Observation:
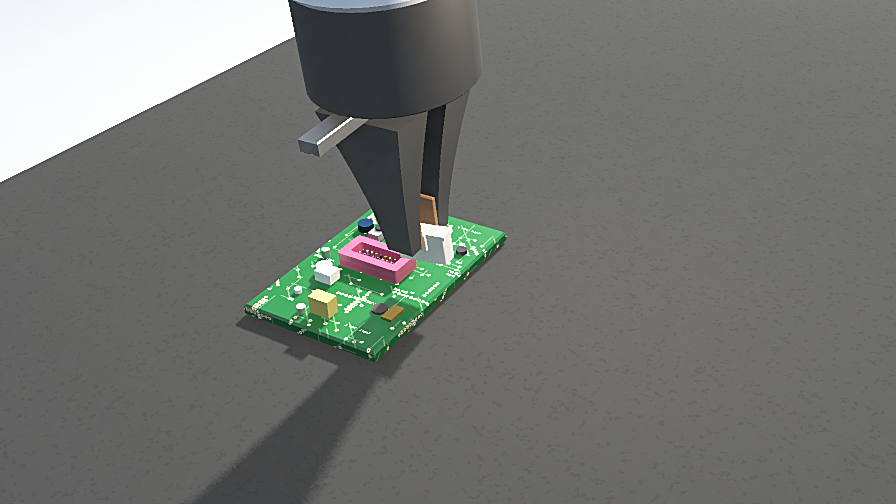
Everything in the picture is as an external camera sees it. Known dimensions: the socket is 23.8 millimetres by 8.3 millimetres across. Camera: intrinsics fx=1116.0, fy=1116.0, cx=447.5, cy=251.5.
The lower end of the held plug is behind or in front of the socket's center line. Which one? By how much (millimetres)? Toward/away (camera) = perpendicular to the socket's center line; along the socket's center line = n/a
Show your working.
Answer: Bottom at (427, 257), socket at (376, 252)
Gap along the axis ≈ 6.5 mm
Pushed straight in, it lands at (428, 269)
Its miss has a component of 20.5 px toward the viewer
Scale that way ≈ 1.23 px/mm
Offset = 20.5 / 1.23 = 16.7 mm
=> 16.7 mm in front
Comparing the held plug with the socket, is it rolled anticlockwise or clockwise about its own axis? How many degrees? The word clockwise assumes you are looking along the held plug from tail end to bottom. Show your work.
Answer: Across its bottom, its midline runs from (404, 253) to (450, 260)
Matched to the socket, that would run from (405, 251) to (449, 262)
So it's rolled about 6° anticlockwise
=> 6 degrees anticlockwise
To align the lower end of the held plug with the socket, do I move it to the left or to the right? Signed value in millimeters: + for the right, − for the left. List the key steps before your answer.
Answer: Bottom at (427, 257), socket at (376, 252)
Gap along the axis ≈ 6.5 mm
Pushed straight in, it lands at (428, 269)
Its miss has a component of 49.8 px to the right
Scale that way ≈ 2.26 px/mm
Offset = 49.8 / 2.26 = 22.0 mm
=> -22.0
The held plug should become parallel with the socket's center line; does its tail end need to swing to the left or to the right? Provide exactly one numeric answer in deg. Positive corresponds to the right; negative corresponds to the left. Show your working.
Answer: Bottom at (427, 257)
10 mm back along its center line: (423, 237)
If it were straight, that would be at (426, 237)
The difference has a component of 2.3 px to the left
At about 2.34 px/mm, that's 2.3 / 2.34 = 1.0 mm
Its tail end leans asin(1.0 / 10) = 6° that way, so its bottom points to the right
=> 6
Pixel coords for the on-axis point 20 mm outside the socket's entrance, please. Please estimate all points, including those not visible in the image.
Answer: (373, 214)
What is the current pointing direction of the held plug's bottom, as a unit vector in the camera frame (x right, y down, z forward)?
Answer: [0.14, 0.83, 0.54]
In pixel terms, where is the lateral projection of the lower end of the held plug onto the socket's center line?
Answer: (375, 240)
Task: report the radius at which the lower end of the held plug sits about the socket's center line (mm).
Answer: 27.6
